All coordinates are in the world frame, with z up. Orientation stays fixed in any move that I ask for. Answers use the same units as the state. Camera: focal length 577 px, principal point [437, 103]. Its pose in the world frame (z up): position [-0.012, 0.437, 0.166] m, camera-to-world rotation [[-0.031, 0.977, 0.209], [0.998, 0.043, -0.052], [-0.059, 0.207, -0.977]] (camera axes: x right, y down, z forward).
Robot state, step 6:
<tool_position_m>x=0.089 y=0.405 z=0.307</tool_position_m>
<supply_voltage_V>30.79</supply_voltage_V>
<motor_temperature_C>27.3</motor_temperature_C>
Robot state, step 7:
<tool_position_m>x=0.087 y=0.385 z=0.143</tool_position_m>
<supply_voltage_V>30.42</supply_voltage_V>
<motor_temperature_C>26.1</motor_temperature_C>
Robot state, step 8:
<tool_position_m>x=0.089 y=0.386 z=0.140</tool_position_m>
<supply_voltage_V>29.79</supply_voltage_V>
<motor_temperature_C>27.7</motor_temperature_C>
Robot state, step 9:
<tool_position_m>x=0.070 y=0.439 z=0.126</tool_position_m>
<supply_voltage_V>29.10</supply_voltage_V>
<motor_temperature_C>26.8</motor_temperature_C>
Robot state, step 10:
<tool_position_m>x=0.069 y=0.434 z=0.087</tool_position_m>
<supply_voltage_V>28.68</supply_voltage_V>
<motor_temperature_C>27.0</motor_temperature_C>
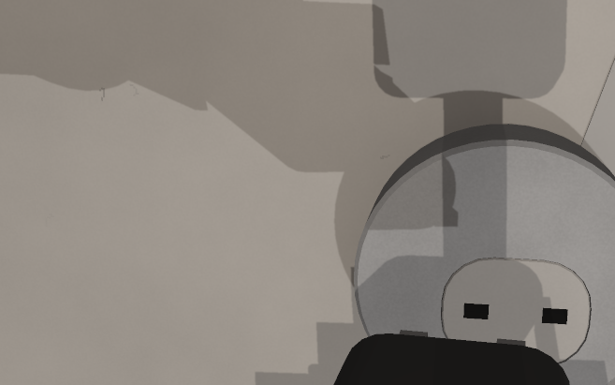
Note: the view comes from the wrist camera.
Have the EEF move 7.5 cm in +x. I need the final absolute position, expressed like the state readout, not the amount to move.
x=0.144 y=0.434 z=0.087

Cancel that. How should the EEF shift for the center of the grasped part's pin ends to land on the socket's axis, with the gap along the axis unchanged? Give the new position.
x=0.080 y=0.449 z=0.087

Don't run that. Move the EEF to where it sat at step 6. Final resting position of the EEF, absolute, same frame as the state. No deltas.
x=0.089 y=0.405 z=0.307
